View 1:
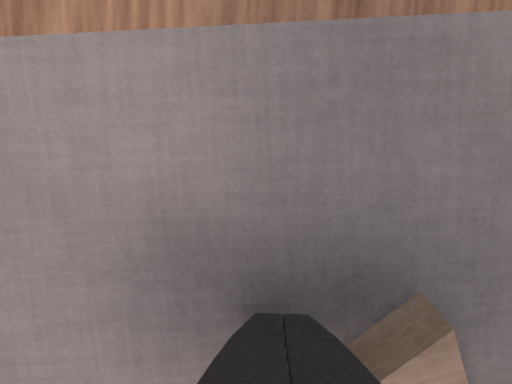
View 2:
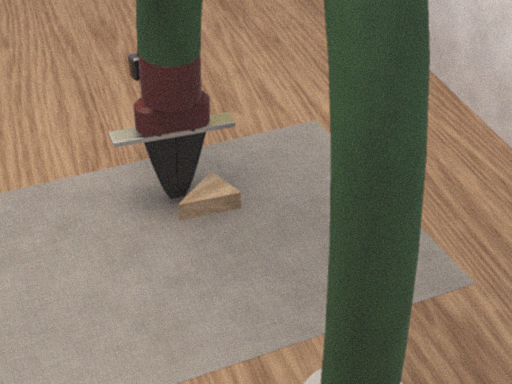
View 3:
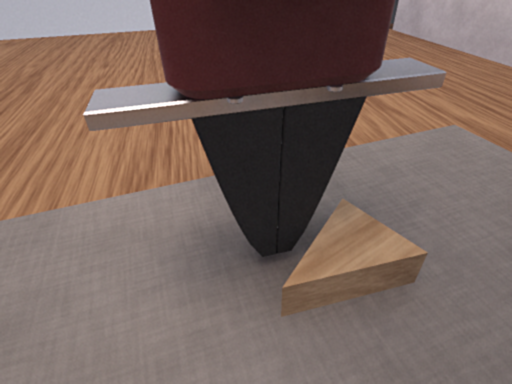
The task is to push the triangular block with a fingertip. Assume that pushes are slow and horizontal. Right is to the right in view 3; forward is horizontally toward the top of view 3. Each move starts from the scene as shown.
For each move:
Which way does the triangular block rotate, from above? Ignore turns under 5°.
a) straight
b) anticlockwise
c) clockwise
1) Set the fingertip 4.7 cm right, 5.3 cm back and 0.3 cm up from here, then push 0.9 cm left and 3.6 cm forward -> a
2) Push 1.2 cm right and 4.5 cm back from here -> b
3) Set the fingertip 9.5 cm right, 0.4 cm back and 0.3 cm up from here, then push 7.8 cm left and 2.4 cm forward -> b
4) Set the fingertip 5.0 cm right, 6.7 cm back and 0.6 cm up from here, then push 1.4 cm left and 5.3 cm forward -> a
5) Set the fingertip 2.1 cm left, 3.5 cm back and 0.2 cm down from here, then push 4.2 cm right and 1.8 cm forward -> b
